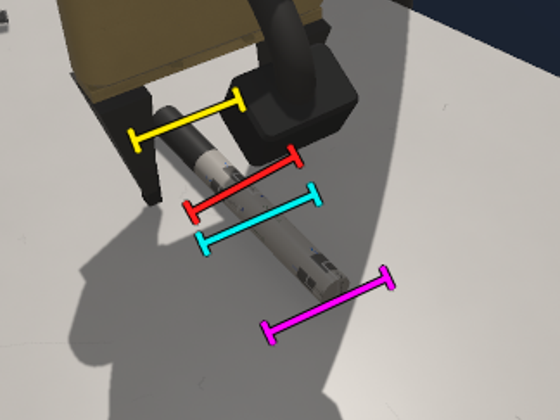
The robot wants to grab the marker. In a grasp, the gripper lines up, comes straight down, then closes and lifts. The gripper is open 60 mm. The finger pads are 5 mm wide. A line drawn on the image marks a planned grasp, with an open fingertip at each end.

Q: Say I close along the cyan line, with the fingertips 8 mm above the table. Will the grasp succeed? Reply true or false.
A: true
